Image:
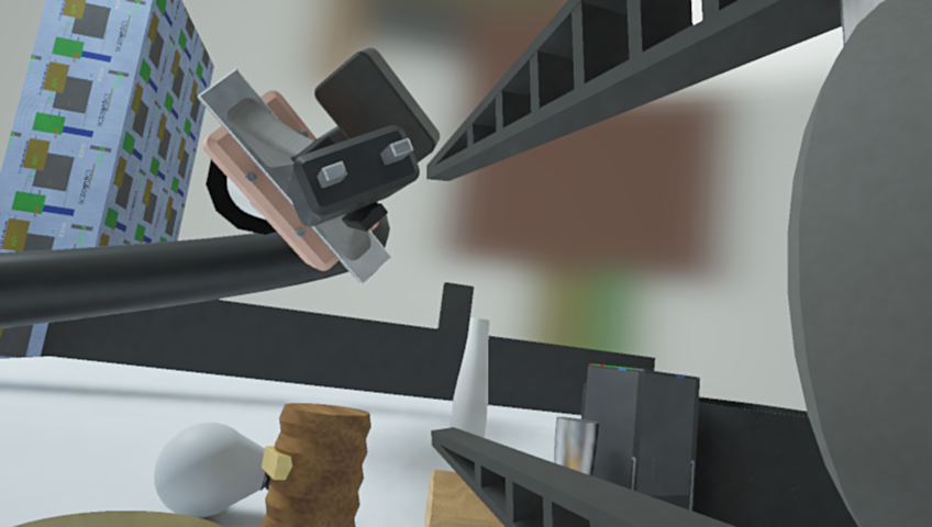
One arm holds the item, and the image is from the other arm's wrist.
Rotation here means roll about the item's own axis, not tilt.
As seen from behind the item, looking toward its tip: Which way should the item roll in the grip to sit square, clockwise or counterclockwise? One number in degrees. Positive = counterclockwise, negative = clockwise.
-19
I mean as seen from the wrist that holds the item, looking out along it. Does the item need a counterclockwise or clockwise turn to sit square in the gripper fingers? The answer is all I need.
clockwise
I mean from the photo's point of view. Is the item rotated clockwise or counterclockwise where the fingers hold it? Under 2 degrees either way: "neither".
clockwise
